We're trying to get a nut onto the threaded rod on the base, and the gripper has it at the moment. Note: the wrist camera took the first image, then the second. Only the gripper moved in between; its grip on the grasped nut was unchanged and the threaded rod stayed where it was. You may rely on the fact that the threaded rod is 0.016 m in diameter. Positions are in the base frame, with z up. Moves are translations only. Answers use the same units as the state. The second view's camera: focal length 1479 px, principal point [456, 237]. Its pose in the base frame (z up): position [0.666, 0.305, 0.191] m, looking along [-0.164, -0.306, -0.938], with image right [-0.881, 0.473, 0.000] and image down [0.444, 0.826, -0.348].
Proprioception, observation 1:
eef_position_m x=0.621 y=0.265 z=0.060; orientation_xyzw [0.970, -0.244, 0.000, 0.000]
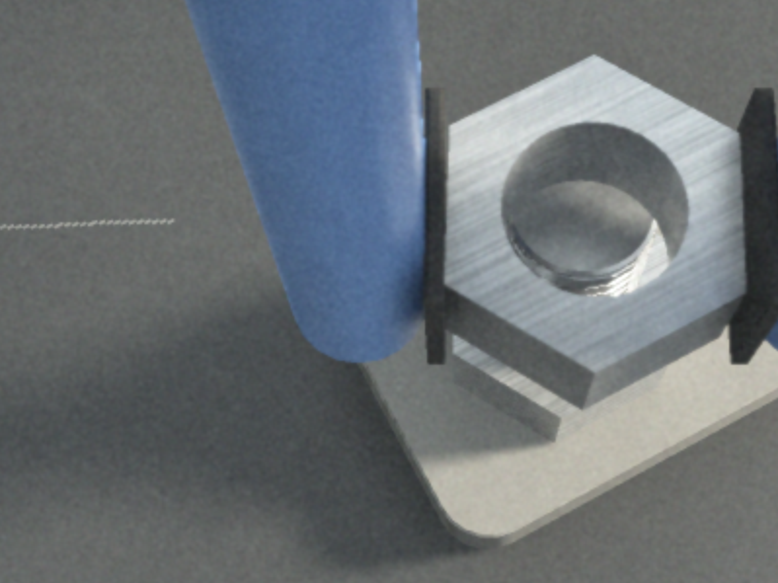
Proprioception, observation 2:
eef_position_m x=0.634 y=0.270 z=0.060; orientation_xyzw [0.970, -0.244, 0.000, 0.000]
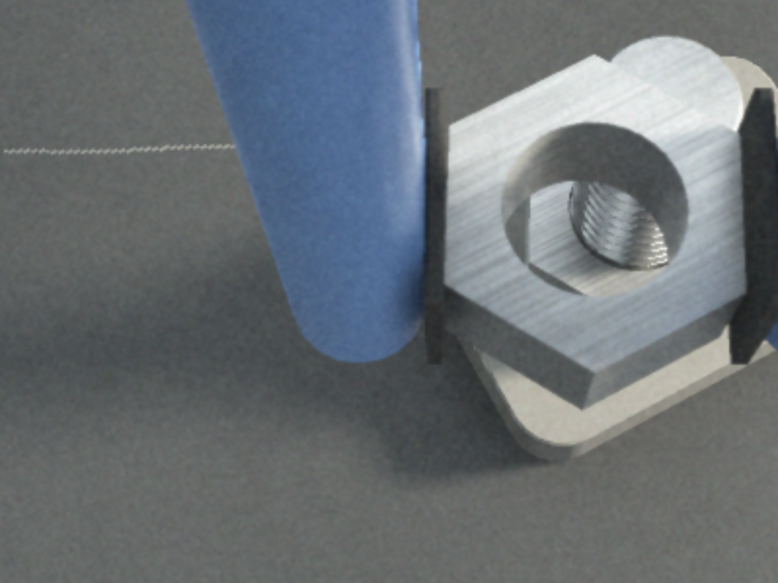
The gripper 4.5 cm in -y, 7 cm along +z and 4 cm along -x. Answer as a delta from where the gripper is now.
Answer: x=-0.040 y=-0.045 z=0.070
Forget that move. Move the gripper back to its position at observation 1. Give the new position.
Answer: x=0.621 y=0.265 z=0.060
